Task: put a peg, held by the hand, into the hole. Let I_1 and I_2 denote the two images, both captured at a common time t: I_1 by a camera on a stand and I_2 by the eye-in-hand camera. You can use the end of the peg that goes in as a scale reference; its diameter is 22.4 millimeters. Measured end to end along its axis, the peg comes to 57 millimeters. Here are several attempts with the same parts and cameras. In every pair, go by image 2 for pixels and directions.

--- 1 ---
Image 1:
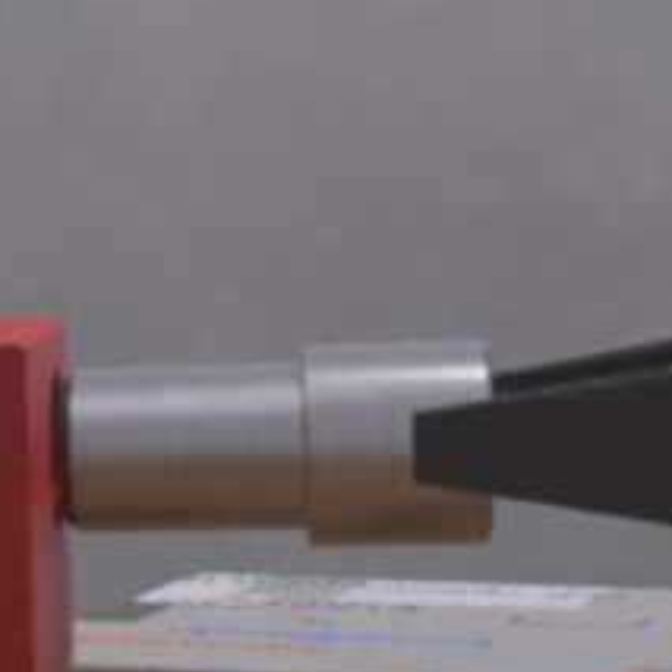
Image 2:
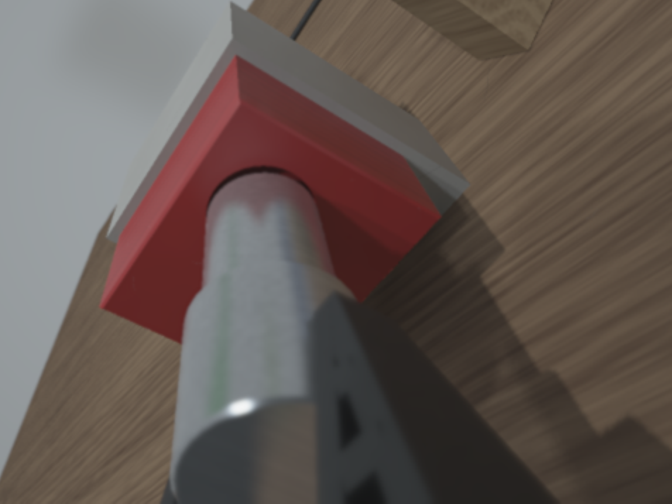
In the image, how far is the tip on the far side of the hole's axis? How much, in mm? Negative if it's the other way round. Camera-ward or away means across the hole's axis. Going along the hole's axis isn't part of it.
0.1

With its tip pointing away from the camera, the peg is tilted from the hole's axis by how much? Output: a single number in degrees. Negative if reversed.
0

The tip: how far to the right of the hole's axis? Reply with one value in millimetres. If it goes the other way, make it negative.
0.0

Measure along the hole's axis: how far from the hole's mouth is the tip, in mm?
0.8 mm

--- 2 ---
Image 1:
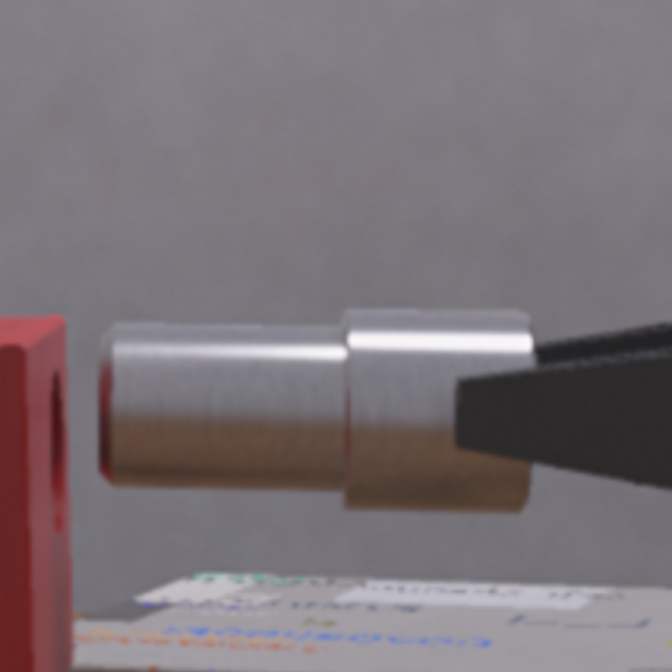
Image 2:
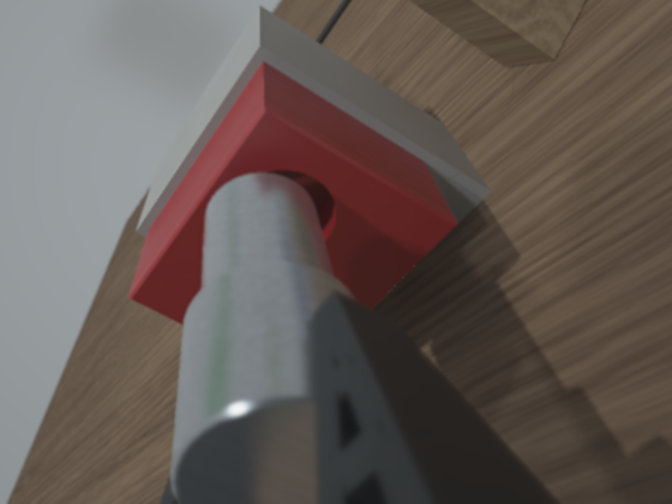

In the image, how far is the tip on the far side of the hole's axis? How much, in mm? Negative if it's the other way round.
-3.8

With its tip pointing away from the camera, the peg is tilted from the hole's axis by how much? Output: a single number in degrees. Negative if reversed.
1

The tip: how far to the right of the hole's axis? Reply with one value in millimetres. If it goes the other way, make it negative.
-4.8

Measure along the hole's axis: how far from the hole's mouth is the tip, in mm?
5.9 mm

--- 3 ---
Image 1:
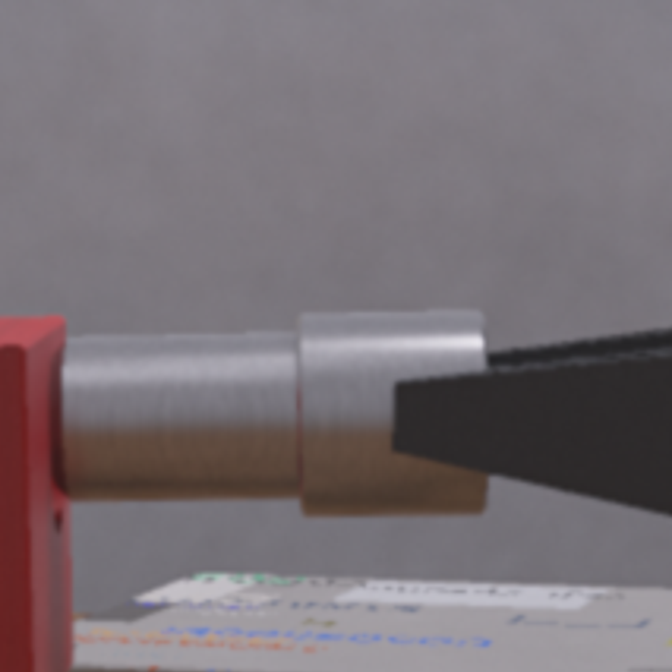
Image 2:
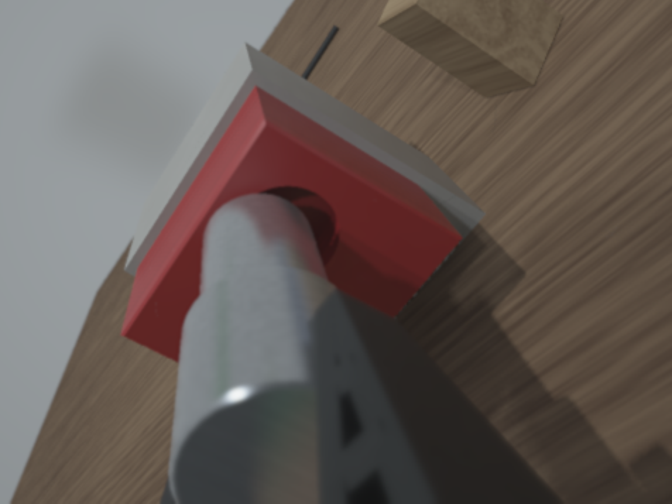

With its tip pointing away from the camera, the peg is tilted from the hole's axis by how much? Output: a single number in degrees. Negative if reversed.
0

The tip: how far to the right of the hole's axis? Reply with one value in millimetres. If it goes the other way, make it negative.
-5.8

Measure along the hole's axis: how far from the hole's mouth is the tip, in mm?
0.2 mm
